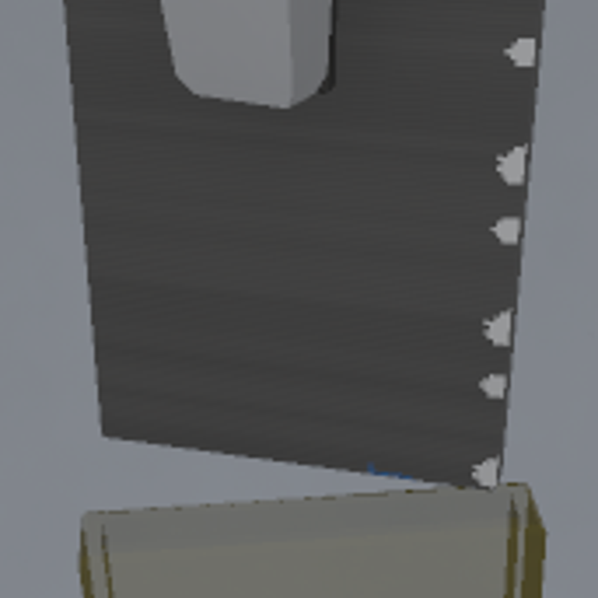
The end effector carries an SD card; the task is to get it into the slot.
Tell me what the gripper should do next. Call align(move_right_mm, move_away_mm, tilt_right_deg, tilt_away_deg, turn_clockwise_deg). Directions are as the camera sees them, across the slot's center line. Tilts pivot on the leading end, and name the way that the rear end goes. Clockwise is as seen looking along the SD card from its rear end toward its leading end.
align(0.6, -0.9, -2, -1, -20)

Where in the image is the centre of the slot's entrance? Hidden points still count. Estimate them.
(309, 517)

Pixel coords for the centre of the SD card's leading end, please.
(296, 456)

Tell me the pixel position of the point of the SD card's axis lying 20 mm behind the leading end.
(296, 106)

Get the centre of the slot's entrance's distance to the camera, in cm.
9.2 cm

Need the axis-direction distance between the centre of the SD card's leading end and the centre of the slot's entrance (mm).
3.7 mm

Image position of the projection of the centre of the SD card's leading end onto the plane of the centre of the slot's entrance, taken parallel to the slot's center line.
(299, 510)

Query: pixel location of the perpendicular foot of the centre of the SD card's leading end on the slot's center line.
(307, 463)
